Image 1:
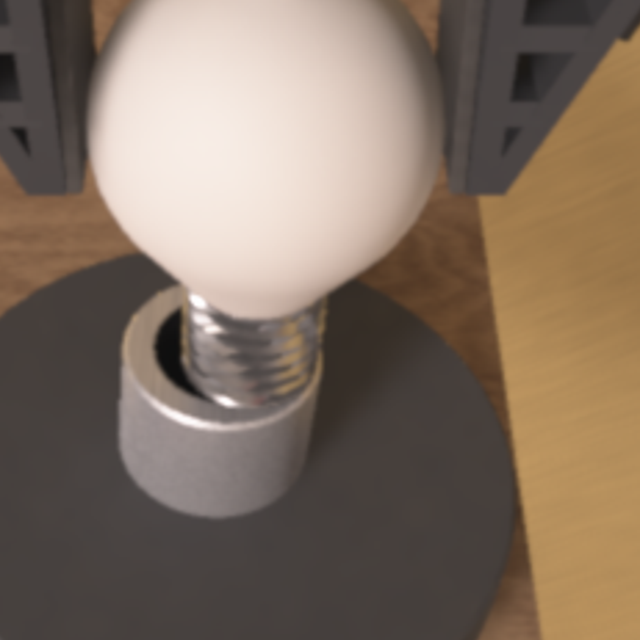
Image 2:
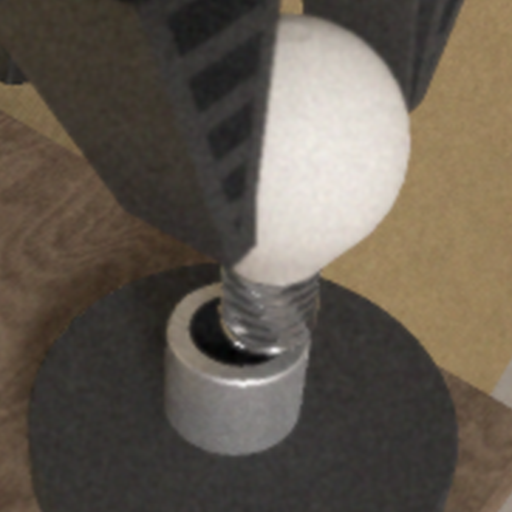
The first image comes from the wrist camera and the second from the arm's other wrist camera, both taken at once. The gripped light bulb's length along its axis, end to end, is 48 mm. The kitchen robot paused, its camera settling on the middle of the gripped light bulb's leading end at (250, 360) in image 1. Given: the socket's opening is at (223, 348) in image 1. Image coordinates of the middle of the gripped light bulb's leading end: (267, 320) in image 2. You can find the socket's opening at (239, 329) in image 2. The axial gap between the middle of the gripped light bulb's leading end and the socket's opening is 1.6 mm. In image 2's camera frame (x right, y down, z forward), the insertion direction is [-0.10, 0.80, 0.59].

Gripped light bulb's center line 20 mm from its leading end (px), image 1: (259, 219)
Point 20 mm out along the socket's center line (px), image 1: (238, 209)
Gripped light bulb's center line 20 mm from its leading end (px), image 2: (276, 214)
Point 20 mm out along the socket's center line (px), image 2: (250, 221)
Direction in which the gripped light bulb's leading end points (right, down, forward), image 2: [-0.07, 0.78, 0.62]
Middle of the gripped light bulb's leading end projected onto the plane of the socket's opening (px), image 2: (266, 328)
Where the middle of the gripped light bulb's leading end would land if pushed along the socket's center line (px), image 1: (249, 370)
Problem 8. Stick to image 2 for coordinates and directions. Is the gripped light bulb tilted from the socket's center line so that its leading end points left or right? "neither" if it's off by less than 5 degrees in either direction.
neither
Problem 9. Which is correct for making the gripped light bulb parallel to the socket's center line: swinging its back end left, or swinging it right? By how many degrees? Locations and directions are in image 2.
Right, 1.5 degrees
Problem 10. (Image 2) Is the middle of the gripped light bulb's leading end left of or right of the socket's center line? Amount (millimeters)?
Right, 3.8 mm
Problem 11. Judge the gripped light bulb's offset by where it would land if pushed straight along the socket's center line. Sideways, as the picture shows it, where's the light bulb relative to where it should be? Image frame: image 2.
Too far right
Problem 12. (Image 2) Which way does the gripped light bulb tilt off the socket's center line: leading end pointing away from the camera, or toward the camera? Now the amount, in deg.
Away, 1.8 degrees
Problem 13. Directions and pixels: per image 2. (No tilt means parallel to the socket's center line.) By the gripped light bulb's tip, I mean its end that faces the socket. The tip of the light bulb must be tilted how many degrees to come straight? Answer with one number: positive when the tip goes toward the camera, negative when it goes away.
+1.8°
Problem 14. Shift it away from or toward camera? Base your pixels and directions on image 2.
Toward
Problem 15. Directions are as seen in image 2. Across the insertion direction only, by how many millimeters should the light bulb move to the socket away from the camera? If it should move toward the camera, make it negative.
-0.7 mm
